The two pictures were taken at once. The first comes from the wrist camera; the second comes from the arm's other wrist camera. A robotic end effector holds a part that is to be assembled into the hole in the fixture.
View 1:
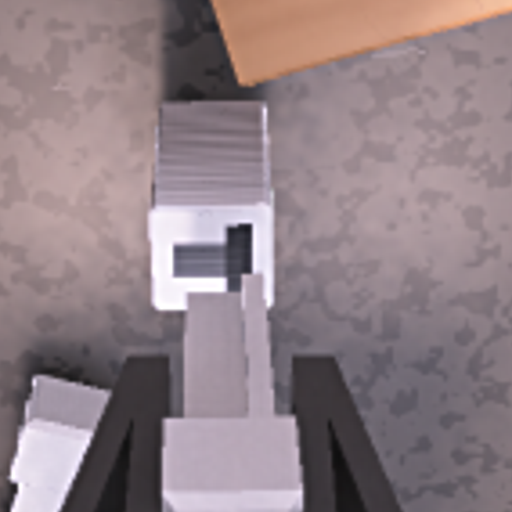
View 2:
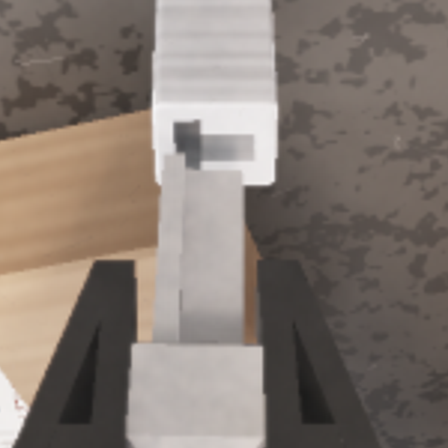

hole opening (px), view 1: (212, 260)
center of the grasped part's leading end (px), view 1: (224, 305)
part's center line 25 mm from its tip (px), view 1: (229, 469)
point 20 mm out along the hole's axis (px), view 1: (210, 370)
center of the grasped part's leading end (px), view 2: (202, 181)
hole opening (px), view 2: (215, 148)
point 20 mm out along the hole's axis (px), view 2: (216, 300)
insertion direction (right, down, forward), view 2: [0.01, -0.72, 0.70]
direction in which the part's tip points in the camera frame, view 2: [0.02, -0.69, 0.72]
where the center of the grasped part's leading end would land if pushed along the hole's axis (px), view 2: (203, 137)
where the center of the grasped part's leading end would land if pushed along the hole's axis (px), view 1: (224, 274)
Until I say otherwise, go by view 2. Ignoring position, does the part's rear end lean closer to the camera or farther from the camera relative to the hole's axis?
closer
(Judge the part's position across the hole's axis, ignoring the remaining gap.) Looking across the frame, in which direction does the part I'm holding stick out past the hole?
To the left.
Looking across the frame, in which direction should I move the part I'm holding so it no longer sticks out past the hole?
To the right.
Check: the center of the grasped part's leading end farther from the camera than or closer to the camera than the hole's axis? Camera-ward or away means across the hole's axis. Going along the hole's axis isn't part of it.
closer
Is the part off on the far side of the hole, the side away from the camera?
No
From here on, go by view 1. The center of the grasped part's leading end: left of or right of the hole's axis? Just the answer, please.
right
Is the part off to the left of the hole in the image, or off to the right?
It's off to the right.
